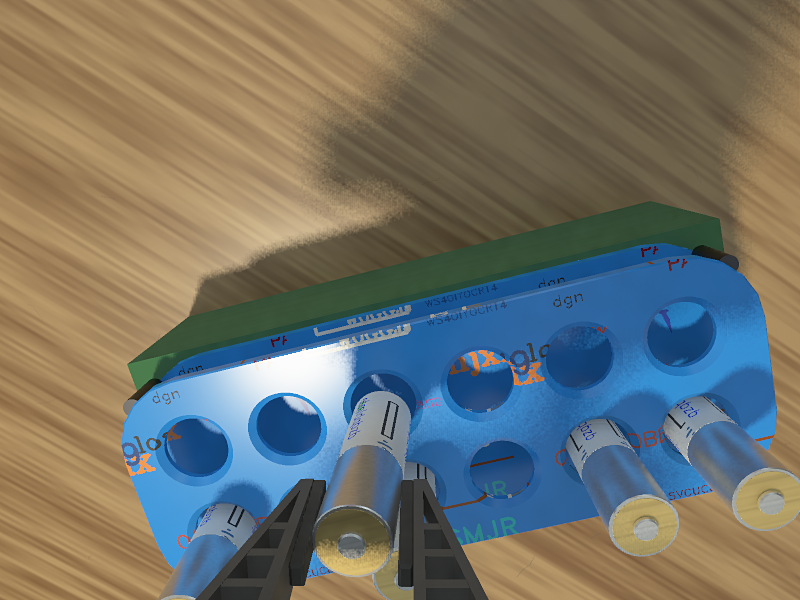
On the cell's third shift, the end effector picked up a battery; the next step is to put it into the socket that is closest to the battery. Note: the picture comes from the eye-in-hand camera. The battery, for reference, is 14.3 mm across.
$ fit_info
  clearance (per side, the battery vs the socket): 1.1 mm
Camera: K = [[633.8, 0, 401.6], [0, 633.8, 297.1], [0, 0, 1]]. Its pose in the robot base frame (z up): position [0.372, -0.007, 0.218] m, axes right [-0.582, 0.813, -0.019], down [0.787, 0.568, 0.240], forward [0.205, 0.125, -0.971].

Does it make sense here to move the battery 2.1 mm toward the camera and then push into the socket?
Not yet. Swing the battery's tail end 3° right, pivoting on its tip. Then make that move, and guide it straight in.

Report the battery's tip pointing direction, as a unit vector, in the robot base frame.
[-0.04, 0.04, -1.00]

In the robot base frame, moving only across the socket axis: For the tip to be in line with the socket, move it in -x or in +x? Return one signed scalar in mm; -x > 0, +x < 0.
1.8

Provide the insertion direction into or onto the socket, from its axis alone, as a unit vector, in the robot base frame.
[0.00, 0.00, -1.00]

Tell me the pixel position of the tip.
(382, 417)

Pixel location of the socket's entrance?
(383, 407)

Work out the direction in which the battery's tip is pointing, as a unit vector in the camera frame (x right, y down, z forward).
[0.07, -0.25, 0.97]

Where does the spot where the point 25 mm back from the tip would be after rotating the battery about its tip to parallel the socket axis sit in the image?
(376, 468)

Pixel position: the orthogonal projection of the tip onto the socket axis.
(382, 409)

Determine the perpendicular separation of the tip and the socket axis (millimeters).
2.1
